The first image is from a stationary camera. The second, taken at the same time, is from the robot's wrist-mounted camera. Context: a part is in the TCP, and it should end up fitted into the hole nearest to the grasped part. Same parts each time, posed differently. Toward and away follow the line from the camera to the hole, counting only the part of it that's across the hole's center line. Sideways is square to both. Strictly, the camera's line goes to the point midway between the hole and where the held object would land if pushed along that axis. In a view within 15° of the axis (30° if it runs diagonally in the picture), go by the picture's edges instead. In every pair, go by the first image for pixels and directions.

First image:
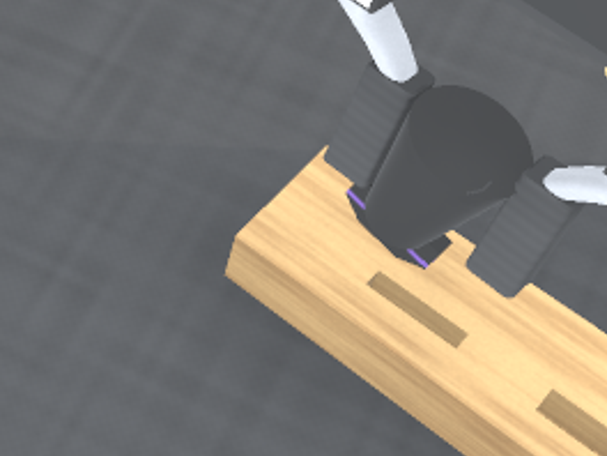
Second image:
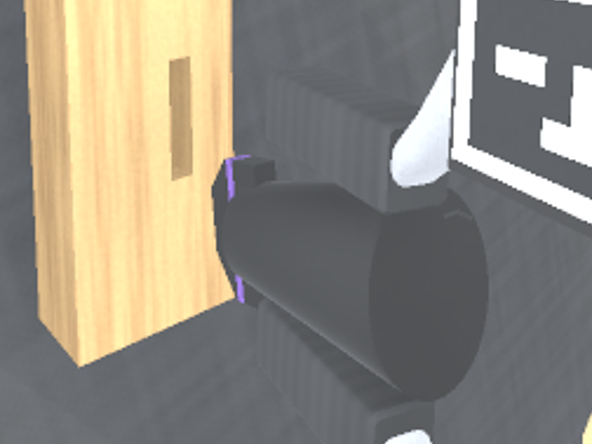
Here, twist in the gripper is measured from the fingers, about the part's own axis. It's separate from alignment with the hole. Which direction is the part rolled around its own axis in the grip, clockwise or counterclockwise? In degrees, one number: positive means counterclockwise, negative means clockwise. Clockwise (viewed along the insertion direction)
0
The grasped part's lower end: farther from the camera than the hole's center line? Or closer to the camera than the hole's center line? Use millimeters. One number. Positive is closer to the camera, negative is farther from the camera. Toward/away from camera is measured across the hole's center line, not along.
-3.6
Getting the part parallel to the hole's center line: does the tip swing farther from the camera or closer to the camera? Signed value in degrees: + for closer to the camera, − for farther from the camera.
+3
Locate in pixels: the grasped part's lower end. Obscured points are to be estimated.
[379, 236]
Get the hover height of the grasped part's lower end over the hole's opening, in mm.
10.3 mm

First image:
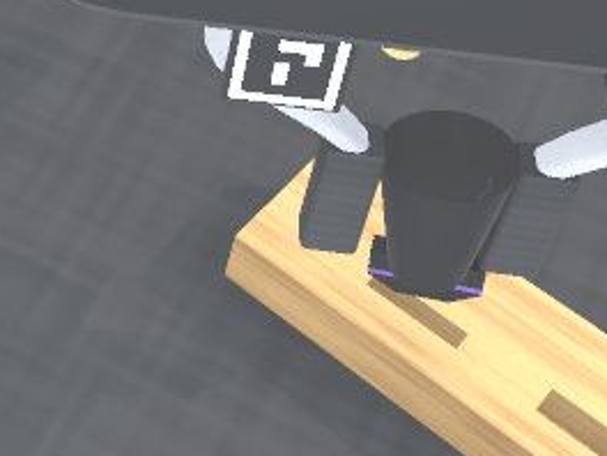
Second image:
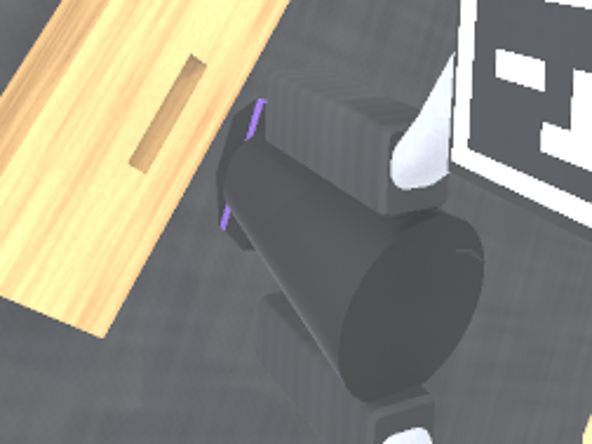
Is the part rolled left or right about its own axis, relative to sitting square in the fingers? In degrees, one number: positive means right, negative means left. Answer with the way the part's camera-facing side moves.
-11
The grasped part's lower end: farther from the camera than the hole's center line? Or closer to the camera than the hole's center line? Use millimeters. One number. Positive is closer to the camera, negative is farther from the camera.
+4.0
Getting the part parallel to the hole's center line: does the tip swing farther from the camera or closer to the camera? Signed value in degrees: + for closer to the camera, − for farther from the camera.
-1
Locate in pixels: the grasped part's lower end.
[421, 293]
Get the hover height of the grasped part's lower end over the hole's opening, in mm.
10.8 mm

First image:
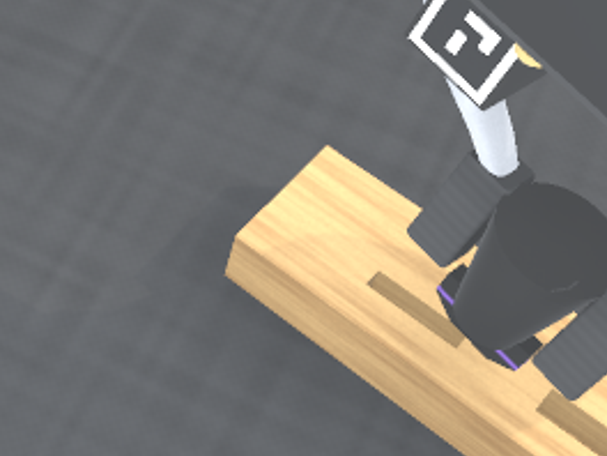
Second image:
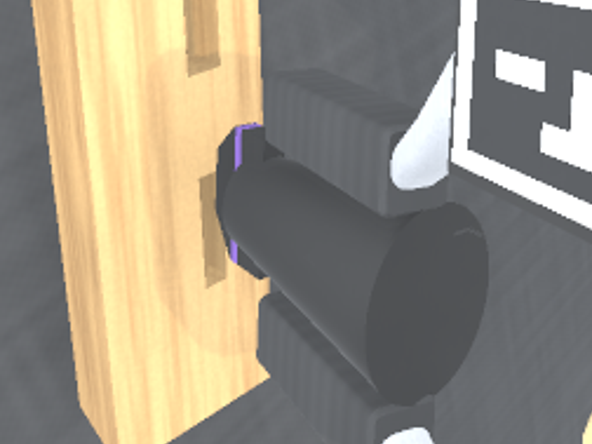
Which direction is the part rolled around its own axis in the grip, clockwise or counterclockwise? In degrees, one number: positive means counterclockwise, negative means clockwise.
0
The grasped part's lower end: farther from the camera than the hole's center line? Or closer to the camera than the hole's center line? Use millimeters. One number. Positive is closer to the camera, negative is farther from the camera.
+1.5
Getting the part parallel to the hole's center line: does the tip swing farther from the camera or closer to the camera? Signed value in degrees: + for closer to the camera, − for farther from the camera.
+1
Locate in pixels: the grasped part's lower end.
[470, 336]
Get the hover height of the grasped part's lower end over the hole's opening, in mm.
2.7 mm

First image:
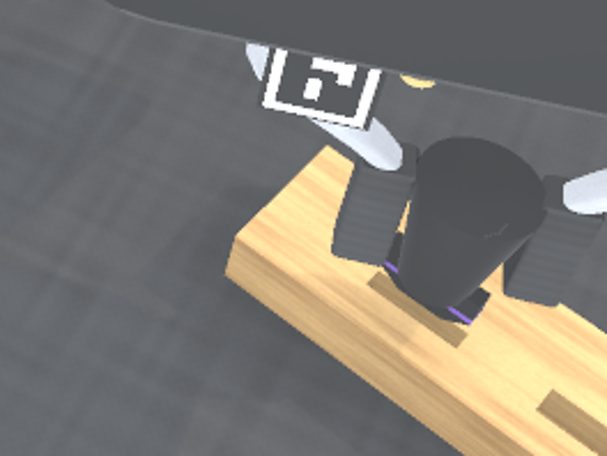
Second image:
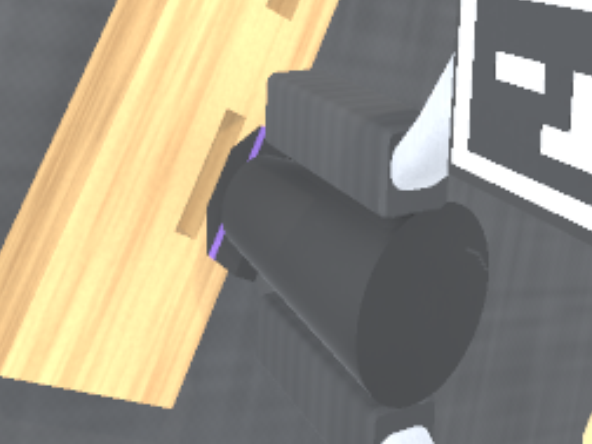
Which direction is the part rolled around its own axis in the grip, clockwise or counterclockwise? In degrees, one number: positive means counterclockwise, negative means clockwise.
-27
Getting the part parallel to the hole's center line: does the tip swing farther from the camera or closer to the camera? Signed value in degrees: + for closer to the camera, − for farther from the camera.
0
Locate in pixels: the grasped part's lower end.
[421, 300]
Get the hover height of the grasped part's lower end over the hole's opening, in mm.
3.0 mm

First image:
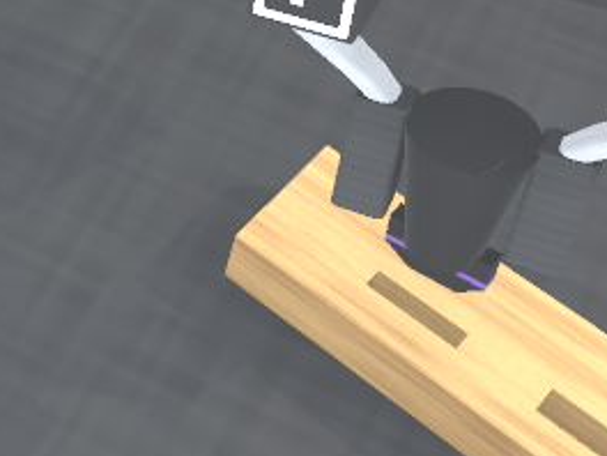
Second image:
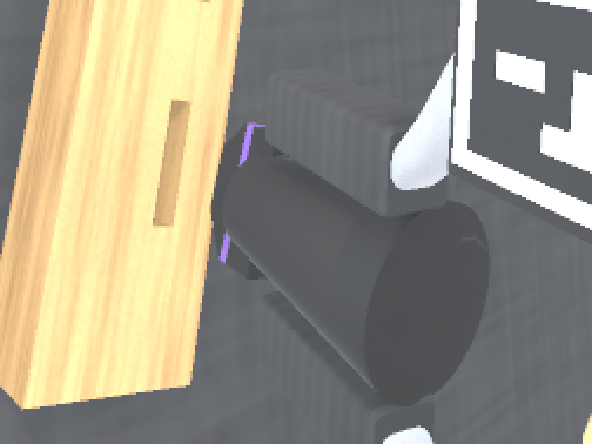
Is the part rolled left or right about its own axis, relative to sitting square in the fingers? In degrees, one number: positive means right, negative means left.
-13
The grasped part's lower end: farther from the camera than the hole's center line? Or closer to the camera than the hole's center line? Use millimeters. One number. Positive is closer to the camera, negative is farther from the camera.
0.0
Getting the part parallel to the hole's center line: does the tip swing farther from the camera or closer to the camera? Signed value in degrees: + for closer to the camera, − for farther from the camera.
-5
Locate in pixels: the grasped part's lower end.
[433, 276]
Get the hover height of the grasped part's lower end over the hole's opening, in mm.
11.2 mm

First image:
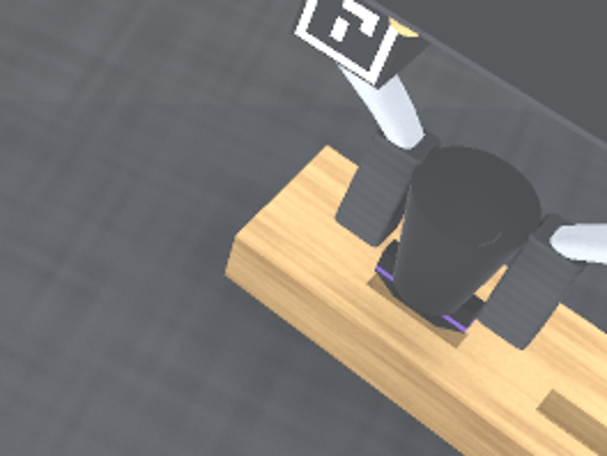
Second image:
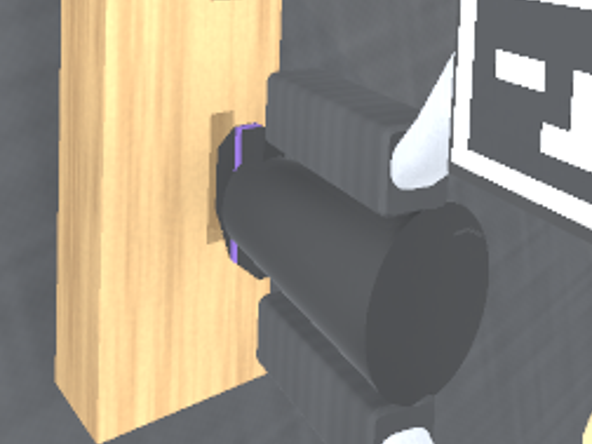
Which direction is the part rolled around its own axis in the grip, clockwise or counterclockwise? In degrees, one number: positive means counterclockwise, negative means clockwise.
0
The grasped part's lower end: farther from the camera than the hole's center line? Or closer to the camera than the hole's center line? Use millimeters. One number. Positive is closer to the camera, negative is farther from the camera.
0.0
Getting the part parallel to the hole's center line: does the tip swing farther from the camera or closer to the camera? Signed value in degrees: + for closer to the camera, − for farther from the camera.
0
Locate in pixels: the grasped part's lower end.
[416, 308]
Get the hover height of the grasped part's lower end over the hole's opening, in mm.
0.2 mm
